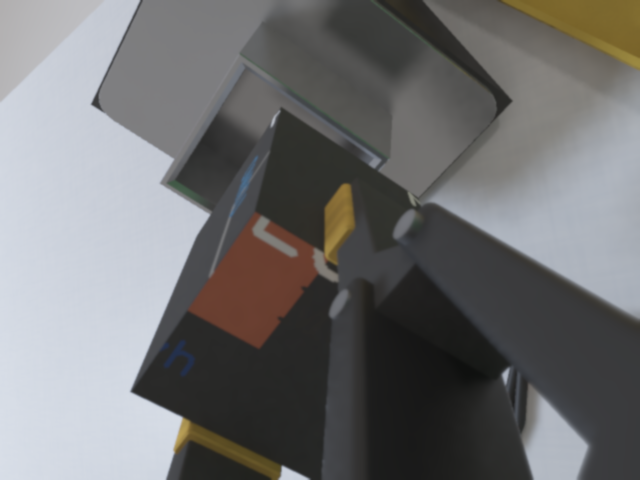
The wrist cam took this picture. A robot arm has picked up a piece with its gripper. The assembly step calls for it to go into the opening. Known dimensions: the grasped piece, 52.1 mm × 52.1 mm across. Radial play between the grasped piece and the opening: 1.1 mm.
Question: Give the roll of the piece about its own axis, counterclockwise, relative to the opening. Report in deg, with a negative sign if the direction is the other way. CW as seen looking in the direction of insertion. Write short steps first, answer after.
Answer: Across its leading end, its midline runs from (236, 174) to (369, 256)
Matched to the opening, that would run from (237, 173) to (368, 256)
So it's rolled about 1° counterclockwise
Answer: 1
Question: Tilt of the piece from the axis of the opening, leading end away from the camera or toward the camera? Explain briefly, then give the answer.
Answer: If it were straight, the piece would be seen about 34° from end-on
It's seen about 24° from end-on
Its back end leans 34 - 24 = 10° toward the camera, so its leading end points away from the camera
Answer: Away
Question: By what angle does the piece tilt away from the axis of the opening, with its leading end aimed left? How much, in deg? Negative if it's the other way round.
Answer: 4
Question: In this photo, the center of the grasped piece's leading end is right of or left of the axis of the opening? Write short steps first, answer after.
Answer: Leading end at (305, 216), opening at (269, 172)
Gap along the axis ≈ 27.8 mm
Pushed straight in, it lands at (316, 175)
Its miss has a component of 45.0 px right
Scale that way ≈ 2.74 px/mm
Offset = 45.0 / 2.74 = 16.4 mm
Answer: Right
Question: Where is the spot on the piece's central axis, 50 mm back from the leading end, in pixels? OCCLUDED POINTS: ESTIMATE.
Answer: (300, 298)
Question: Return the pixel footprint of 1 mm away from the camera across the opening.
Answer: 2.4
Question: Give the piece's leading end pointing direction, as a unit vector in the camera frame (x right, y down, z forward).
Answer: [0.00, -0.45, 0.89]
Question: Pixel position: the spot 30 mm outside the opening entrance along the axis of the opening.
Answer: (252, 215)
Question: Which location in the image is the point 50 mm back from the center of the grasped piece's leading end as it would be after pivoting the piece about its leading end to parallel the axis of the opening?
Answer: (278, 320)
